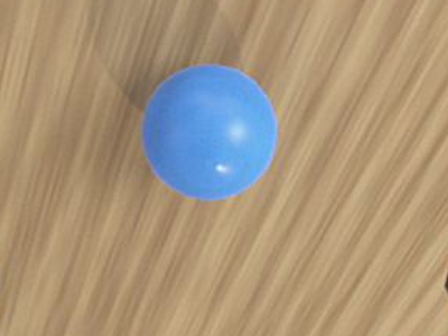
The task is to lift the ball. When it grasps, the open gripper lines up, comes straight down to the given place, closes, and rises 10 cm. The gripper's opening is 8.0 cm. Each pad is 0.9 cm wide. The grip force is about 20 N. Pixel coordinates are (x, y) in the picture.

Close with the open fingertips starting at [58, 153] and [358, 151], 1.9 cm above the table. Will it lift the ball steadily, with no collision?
Yes.
